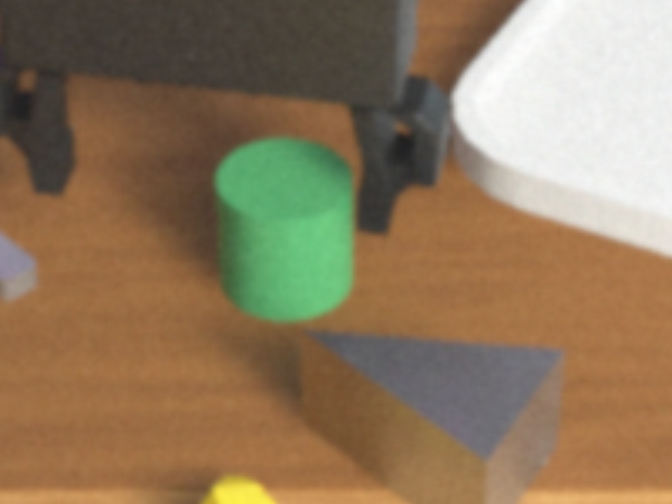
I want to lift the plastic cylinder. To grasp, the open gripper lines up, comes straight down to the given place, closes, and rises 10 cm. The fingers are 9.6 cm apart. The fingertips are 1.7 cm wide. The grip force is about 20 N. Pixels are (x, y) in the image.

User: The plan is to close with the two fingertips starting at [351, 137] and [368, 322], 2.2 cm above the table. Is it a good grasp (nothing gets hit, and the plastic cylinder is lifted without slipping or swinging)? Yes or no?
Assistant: No
